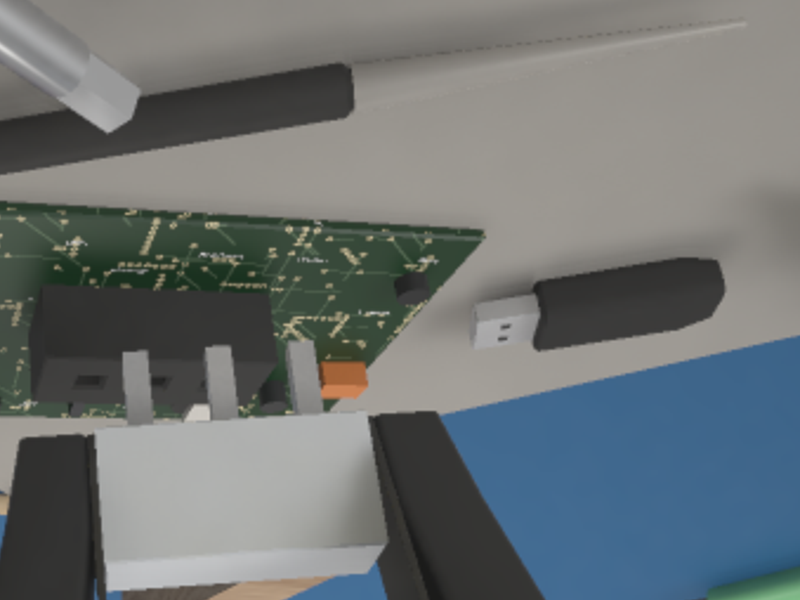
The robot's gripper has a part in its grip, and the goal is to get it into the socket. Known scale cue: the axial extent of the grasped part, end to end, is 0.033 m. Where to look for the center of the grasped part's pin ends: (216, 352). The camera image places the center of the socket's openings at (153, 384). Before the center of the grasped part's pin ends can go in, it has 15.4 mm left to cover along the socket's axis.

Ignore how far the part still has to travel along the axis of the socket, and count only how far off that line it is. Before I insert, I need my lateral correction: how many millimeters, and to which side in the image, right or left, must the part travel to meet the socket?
11 mm, left
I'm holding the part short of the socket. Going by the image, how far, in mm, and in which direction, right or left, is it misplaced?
11 mm, right
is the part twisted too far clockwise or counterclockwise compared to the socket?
counterclockwise
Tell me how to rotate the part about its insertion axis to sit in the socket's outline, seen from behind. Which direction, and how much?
Clockwise, 12 degrees
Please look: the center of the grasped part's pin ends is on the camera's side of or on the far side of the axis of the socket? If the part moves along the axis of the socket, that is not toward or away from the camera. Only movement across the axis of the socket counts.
camera's side
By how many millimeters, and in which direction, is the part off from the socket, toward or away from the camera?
41 mm toward the camera
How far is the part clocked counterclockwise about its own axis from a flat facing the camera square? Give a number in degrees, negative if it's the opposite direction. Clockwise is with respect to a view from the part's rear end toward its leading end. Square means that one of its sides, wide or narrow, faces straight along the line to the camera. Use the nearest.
-8
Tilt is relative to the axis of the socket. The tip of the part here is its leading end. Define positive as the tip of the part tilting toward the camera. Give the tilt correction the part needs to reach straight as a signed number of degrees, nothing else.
2
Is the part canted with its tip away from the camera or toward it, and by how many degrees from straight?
Tip away from the camera, 2°
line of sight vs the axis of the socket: 65 degrees
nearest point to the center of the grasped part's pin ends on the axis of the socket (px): (160, 461)
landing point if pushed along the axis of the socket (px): (206, 260)
